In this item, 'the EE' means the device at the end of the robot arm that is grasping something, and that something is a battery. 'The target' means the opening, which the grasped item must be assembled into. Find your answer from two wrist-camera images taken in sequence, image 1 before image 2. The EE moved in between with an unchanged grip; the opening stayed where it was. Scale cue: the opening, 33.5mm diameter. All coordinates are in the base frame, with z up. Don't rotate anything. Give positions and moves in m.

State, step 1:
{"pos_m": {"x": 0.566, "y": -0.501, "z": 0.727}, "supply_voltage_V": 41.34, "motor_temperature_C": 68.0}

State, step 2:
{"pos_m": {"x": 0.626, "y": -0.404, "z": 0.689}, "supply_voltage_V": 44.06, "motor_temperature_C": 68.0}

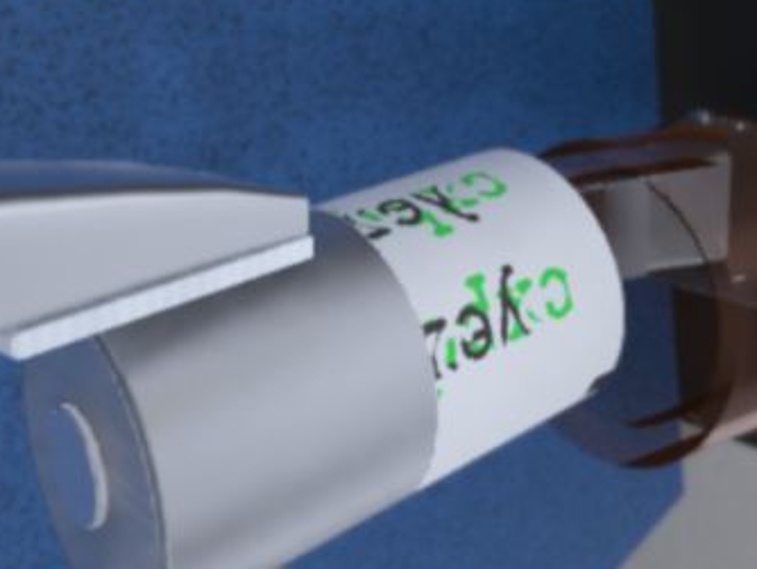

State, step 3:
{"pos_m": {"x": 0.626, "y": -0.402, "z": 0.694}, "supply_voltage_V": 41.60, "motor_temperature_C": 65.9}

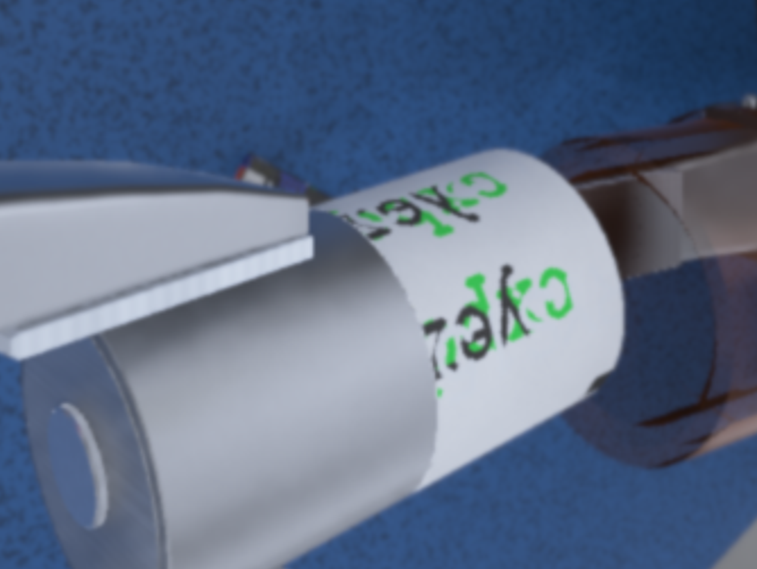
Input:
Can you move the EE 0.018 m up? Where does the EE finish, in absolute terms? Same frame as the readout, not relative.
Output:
{"x": 0.626, "y": -0.402, "z": 0.712}
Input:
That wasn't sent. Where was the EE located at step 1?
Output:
{"x": 0.566, "y": -0.501, "z": 0.727}
